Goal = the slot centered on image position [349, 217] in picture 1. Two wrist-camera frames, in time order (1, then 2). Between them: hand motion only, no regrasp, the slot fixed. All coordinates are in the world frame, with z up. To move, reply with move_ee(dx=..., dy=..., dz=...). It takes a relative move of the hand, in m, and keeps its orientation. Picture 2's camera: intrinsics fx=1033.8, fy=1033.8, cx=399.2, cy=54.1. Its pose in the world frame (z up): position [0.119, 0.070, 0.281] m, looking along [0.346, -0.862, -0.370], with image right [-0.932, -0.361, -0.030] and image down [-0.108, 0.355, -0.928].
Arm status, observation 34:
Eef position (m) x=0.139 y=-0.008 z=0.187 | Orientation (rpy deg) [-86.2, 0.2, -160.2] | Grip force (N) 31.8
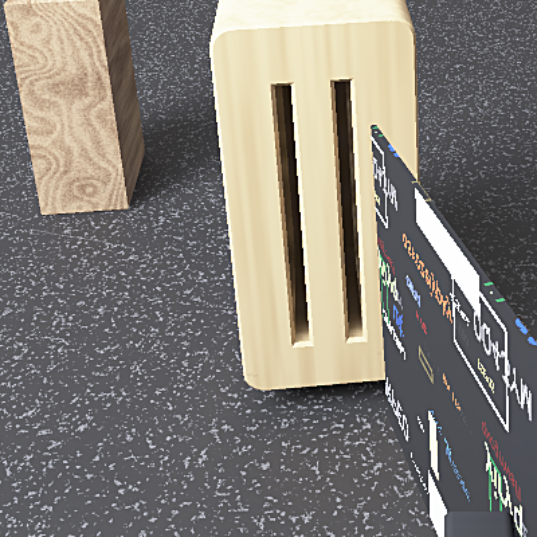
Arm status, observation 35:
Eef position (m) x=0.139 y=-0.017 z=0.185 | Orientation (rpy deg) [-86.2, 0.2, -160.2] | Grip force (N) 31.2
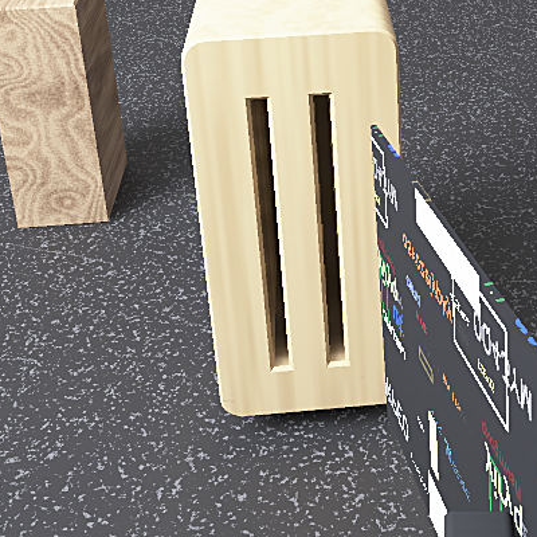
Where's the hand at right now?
x=0.139 y=-0.017 z=0.185
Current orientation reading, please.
[-86.2, 0.2, -160.2]
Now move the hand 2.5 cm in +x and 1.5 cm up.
move_ee(dx=0.025, dy=0.000, dz=0.015)
